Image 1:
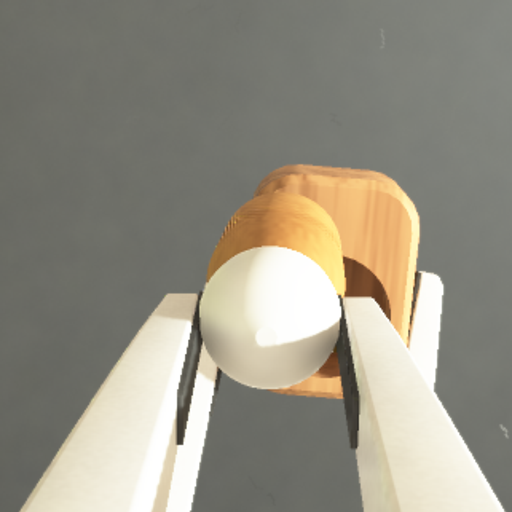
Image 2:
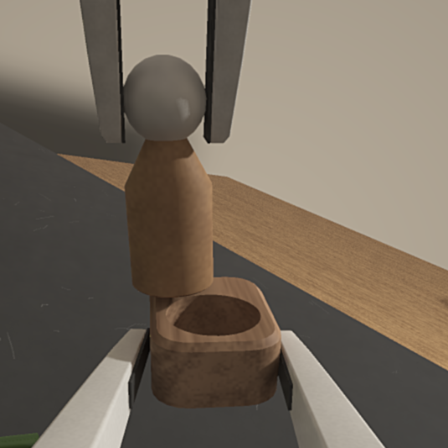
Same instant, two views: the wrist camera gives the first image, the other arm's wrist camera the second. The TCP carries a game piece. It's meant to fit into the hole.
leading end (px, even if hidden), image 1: (281, 250)
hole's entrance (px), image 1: (326, 316)
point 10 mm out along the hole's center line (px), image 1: (329, 332)
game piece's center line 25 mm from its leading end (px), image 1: (275, 284)
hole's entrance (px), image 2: (213, 313)
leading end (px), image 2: (172, 281)
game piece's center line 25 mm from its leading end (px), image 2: (168, 184)
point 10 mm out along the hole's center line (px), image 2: (214, 275)
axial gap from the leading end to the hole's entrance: 3.5 mm
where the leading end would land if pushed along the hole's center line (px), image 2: (172, 294)
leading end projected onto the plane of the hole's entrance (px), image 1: (281, 246)
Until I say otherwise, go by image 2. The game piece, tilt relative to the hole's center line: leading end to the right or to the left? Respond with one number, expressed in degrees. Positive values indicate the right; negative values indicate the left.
2
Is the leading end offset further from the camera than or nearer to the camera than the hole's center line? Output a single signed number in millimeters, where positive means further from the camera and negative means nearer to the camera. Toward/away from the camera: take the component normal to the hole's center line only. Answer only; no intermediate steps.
11.3
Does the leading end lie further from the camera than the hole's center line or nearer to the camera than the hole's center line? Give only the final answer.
further
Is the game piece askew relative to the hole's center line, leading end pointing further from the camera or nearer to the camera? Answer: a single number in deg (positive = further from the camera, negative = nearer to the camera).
0
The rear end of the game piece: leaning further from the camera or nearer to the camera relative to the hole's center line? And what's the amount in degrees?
0°
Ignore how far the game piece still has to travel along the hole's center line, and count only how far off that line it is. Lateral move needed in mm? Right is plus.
10.2 mm
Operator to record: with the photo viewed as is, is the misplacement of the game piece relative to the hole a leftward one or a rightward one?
Leftward
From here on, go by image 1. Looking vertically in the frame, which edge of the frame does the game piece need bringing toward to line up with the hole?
The bottom edge
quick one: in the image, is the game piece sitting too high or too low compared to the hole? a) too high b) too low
a
